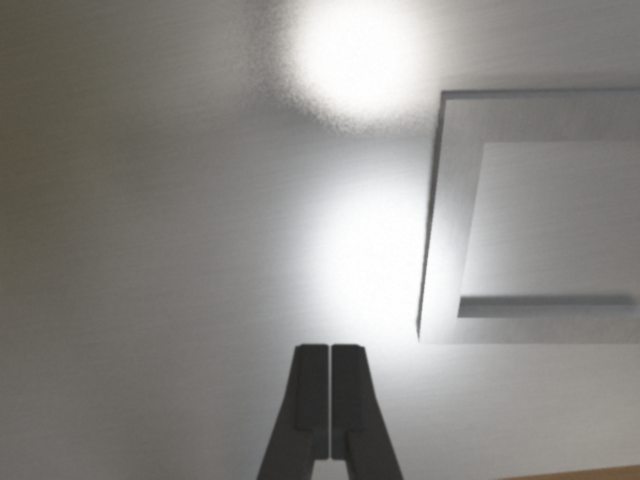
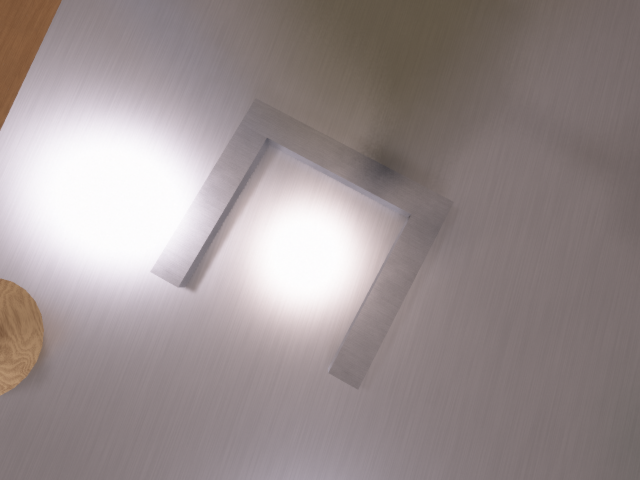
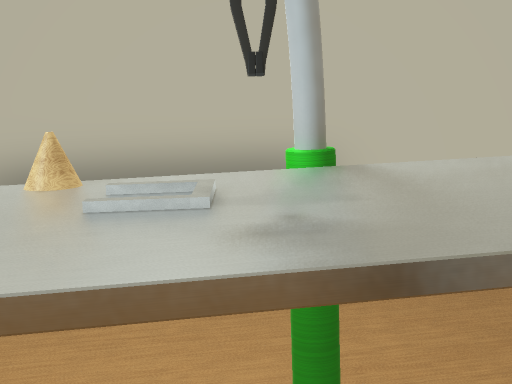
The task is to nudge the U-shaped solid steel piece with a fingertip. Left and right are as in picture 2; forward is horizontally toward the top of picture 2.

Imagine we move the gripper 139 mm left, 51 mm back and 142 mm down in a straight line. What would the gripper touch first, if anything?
The U-shaped solid steel piece
